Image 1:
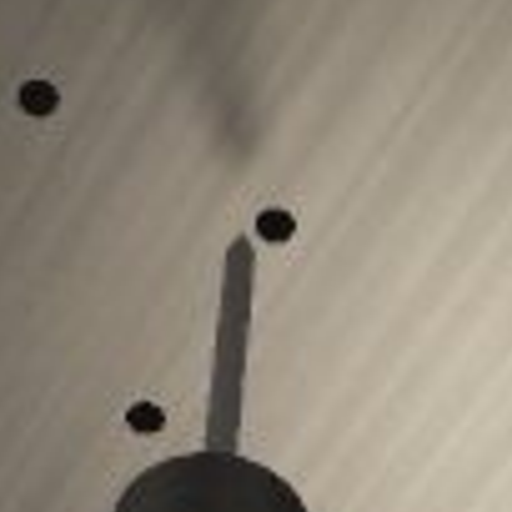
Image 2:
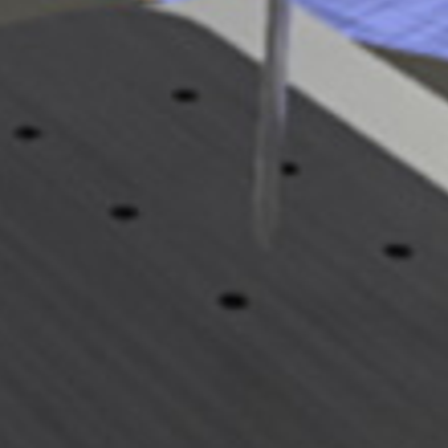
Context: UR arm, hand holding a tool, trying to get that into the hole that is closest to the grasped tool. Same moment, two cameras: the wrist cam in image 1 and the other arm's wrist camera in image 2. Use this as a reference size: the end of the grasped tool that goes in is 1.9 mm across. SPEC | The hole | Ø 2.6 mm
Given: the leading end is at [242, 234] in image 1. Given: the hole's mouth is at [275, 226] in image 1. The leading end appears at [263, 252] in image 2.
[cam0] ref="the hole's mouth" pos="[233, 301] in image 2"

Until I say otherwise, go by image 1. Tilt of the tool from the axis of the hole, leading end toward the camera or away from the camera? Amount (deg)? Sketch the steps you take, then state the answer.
If it were straight, the tool would be seen about 29° from end-on
It's seen about 29° from end-on
Its tail end leans 29 - 29 = 0°
Answer: 0°
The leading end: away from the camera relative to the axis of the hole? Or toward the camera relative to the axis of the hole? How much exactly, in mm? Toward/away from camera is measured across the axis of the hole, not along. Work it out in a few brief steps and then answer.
Image 1: leading end at [242, 234], hole at [275, 226]
Image 2: leading end at [263, 252], hole at [233, 301]
Let g be the gap along the axis, d the offset away from image 1's camera, and s the offset to the right in image 1
s ≈ -2.0 mm
In image 1 it looks 0.7 mm out along the axis: 0.48 g + 0.88 d + 0.01 s = 0.7
In image 2 it looks 4.1 mm out along the axis: 0.86 g + 0.25 d - 0.45 s = 4.1
Solving: g = 4.1 mm, d = -1.4 mm
Answer: 1.4 mm toward
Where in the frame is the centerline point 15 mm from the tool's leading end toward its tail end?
[229, 359]
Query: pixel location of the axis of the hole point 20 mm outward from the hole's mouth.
[261, 391]
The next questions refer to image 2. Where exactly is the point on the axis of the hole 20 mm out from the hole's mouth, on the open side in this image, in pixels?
[245, 80]
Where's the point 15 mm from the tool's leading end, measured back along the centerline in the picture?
[273, 86]
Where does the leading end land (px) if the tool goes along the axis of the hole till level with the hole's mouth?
[260, 296]
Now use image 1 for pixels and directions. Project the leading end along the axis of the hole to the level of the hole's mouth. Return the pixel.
[245, 202]
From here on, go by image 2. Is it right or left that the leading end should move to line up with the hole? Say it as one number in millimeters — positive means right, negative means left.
-2.2
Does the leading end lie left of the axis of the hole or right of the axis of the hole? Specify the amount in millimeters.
2.2 mm right
